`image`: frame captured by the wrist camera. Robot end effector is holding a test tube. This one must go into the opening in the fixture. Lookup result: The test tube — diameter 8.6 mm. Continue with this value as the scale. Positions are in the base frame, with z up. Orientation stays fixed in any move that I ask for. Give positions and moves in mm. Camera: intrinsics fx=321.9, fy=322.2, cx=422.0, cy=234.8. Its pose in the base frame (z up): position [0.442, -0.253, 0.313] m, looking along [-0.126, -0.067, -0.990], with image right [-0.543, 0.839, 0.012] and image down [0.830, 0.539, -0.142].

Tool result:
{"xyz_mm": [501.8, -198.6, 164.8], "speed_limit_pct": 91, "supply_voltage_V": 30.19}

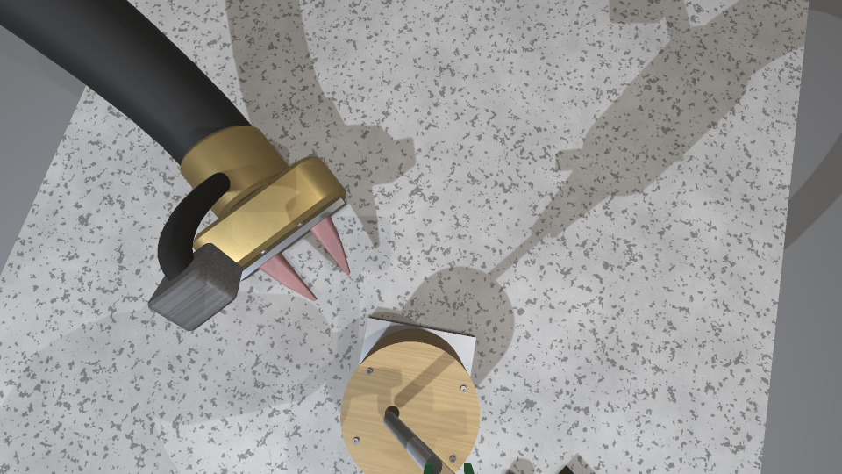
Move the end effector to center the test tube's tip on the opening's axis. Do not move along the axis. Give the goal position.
[501.4, -196.9, 164.8]
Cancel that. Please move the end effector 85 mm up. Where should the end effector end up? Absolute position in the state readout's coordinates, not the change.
[501.8, -198.6, 249.8]
